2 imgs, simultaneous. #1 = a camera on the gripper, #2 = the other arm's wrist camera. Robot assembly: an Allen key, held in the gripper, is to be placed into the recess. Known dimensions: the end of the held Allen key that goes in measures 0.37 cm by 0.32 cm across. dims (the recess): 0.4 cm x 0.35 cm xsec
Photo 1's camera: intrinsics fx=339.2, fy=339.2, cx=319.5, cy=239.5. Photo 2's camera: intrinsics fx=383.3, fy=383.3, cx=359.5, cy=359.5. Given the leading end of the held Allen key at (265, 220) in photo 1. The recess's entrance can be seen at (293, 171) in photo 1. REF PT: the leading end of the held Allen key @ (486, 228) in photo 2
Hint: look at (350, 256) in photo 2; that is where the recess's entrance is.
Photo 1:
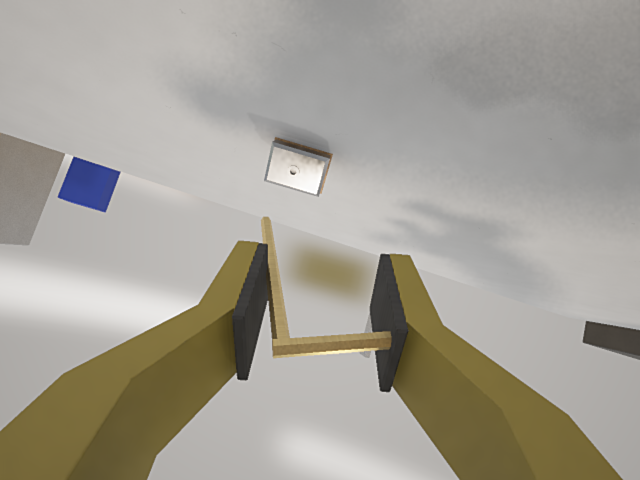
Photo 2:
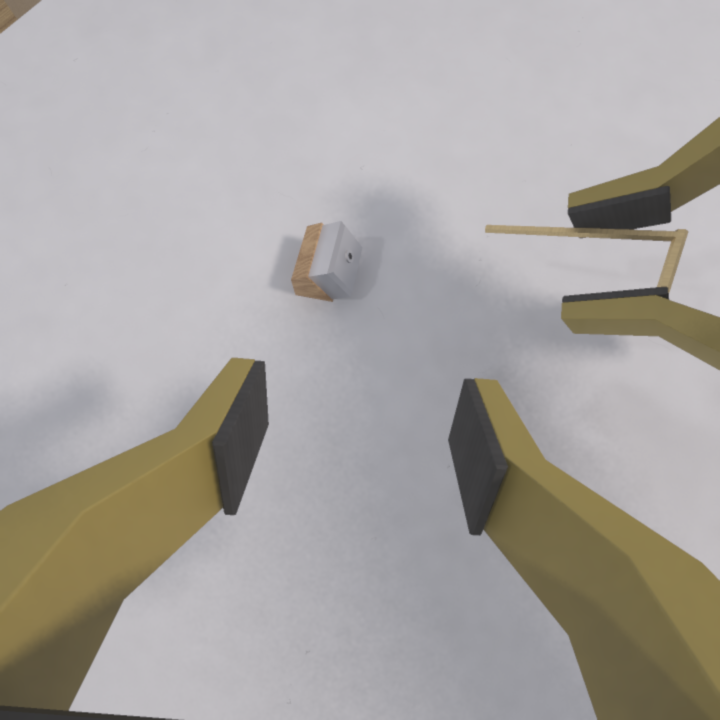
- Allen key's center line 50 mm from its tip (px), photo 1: (276, 301)
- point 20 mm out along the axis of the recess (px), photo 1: (287, 179)
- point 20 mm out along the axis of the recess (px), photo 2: (383, 250)
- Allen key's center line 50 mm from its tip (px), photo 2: (624, 234)
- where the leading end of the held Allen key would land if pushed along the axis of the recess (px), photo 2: (346, 254)
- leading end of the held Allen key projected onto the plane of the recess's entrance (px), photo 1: (294, 178)
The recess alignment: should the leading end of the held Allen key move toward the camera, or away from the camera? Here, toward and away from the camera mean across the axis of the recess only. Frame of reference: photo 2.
away
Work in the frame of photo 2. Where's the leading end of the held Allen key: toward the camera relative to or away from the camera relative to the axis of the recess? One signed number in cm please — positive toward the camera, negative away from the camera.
0.33
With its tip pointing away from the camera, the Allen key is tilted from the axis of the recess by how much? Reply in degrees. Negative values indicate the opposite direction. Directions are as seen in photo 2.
10
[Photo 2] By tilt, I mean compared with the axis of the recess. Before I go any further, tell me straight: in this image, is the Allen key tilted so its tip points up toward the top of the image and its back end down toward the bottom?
Yes
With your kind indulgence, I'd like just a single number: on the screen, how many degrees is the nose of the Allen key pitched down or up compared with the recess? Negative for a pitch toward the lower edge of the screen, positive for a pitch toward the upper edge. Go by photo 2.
+12°
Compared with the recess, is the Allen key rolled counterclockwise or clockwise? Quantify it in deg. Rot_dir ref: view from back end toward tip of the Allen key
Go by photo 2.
Can't tell exactly from this view: probably between 2 degrees clockwise and 32 degrees counterclockwise. A closer look or another angle would help.
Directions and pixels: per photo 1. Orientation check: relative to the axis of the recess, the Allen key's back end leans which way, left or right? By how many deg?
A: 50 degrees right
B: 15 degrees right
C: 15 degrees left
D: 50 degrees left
B
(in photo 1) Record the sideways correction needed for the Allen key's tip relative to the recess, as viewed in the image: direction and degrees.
Right, 15°
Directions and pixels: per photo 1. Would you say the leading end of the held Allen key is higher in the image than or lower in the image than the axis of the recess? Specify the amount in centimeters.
lower, 0.34 cm
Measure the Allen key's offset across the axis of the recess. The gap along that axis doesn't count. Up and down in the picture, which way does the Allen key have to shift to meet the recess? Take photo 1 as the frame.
Up
